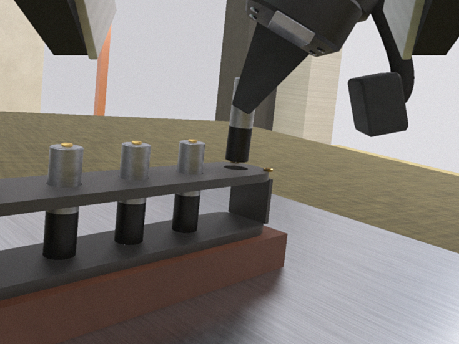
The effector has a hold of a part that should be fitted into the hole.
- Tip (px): (236, 160)
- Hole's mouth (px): (235, 167)
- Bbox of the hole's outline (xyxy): [223, 165, 247, 170]
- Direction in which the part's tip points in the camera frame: [-0.13, 0.98, 0.14]
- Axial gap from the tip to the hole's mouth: 4.8 mm
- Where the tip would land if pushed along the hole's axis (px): (235, 167)
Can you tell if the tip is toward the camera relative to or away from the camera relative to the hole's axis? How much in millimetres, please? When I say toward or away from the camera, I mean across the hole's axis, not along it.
Hard to tell from this view: somewhere between 8.0 mm toward and 7.0 mm away. I'd look again from closer, or from another side.
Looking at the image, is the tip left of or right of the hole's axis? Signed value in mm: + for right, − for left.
0.0
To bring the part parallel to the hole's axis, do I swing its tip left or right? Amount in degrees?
1° right
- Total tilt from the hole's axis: 3°
